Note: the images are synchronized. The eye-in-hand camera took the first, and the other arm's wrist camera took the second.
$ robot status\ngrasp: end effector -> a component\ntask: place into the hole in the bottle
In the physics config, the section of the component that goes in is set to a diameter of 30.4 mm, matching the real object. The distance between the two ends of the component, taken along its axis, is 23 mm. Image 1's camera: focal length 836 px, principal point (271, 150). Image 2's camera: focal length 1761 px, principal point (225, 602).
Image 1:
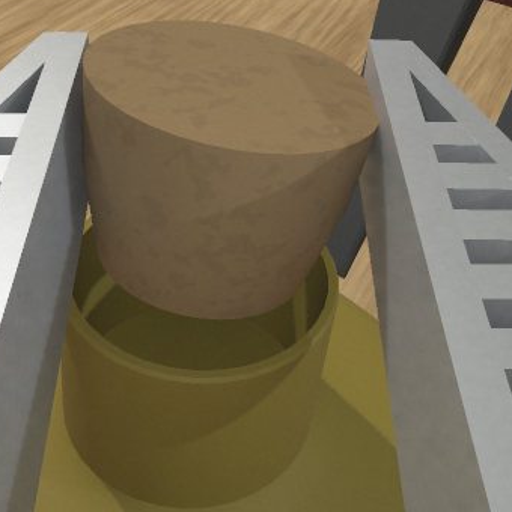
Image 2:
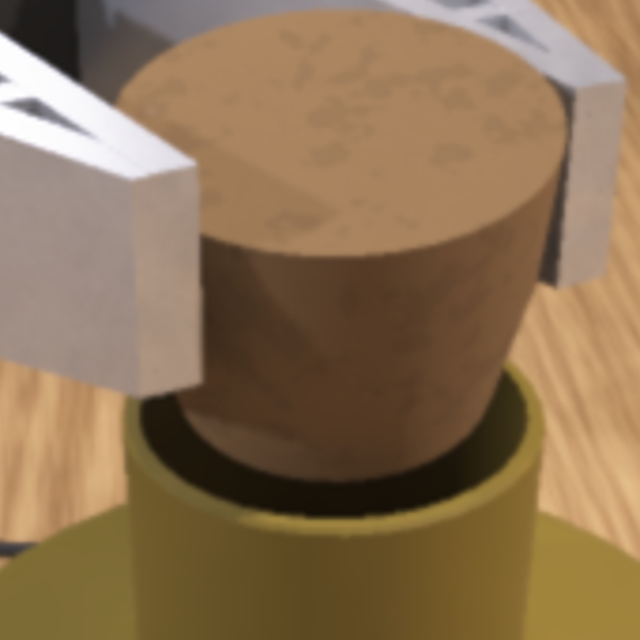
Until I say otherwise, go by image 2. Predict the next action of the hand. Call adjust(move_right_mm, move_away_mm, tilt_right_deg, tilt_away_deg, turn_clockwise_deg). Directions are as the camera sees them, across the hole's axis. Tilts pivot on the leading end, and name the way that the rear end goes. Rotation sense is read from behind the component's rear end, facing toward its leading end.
adjust(0.0, 0.0, 0, 8, 0)
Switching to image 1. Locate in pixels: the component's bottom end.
(202, 249)
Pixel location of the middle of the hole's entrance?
(201, 268)
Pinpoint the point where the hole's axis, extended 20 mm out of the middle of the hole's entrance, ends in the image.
(213, 133)
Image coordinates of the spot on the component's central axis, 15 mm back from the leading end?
(224, 140)
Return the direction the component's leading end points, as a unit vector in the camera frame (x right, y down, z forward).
[-0.19, 0.86, 0.47]
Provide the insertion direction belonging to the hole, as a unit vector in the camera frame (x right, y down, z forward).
[-0.11, 0.81, 0.57]
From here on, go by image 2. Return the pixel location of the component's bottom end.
(333, 374)
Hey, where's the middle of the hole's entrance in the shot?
(332, 407)
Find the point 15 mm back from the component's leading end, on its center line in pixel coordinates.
(334, 214)
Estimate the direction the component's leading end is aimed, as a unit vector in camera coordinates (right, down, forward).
[0.04, 0.69, 0.72]
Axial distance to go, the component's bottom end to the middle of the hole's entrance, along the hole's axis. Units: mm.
3 mm
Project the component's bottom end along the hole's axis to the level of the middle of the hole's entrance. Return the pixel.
(332, 407)
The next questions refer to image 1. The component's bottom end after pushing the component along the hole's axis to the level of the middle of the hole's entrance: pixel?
(201, 268)
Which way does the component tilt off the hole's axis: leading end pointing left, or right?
Left
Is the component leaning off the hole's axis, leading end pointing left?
Yes
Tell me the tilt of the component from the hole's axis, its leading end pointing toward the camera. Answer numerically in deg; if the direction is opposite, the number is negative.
7
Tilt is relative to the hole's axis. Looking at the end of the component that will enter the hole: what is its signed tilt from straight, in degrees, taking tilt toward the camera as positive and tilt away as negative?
7°
